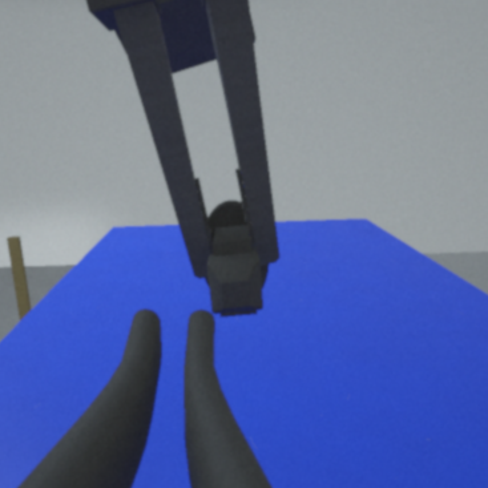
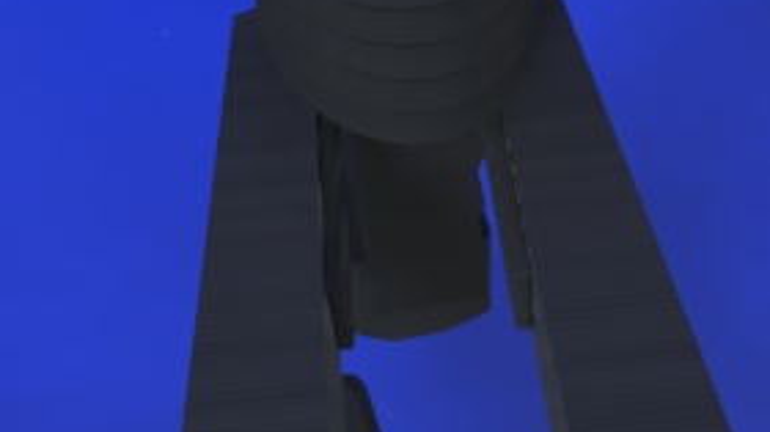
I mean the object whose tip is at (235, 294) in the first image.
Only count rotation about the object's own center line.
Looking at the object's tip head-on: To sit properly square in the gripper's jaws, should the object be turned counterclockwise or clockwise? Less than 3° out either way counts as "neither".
counterclockwise
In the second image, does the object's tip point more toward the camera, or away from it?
away
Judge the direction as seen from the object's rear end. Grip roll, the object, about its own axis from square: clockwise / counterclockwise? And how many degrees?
7° counterclockwise
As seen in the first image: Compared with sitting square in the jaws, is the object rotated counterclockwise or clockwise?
clockwise
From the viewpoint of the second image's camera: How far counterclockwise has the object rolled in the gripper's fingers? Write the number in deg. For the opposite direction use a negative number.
7
